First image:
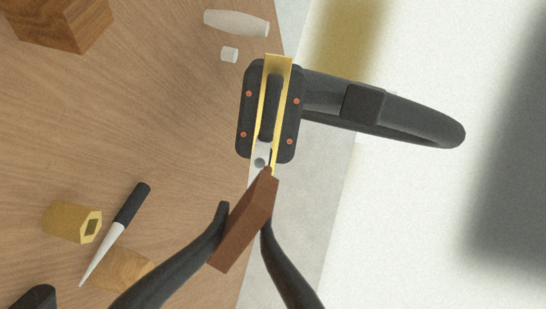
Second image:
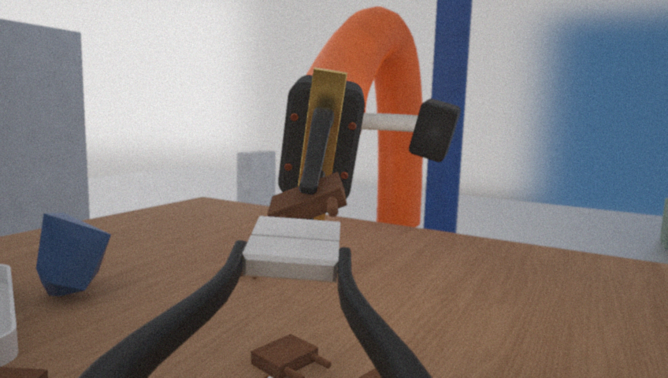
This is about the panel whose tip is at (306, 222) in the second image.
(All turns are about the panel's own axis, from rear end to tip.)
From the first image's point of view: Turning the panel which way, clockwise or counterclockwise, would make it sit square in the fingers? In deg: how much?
counterclockwise, 29°
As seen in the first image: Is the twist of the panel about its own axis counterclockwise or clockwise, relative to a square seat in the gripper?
clockwise
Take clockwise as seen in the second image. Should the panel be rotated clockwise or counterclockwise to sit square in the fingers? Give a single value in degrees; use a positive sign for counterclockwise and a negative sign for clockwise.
-29
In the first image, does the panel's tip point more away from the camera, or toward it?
away
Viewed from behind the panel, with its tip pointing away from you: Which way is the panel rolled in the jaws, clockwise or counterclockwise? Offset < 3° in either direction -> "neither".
clockwise
